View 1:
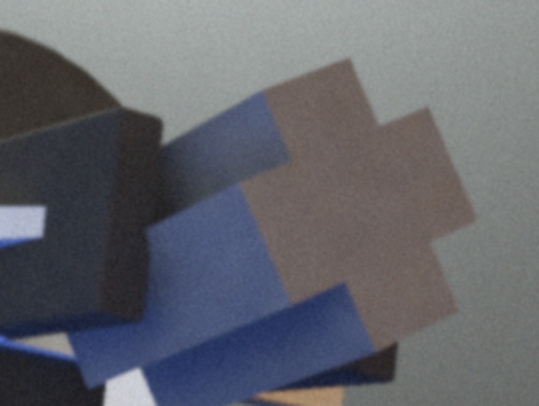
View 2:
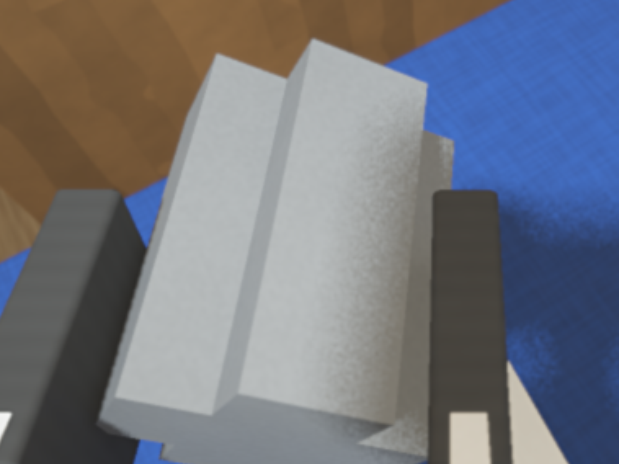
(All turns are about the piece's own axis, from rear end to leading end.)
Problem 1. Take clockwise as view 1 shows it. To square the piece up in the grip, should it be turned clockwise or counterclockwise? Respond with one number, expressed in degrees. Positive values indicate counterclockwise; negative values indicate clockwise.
-29.1
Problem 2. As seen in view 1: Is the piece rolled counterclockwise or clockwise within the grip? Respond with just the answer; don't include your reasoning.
Counterclockwise
